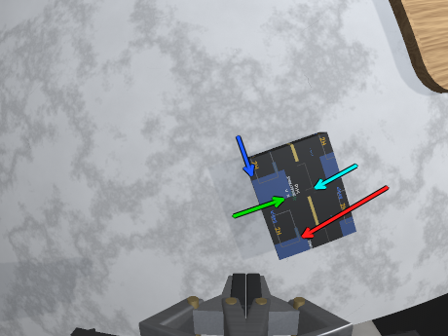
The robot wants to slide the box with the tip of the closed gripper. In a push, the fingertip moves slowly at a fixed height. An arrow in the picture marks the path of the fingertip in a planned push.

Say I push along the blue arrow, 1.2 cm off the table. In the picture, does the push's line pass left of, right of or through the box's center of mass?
Left of it

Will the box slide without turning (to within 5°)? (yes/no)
no
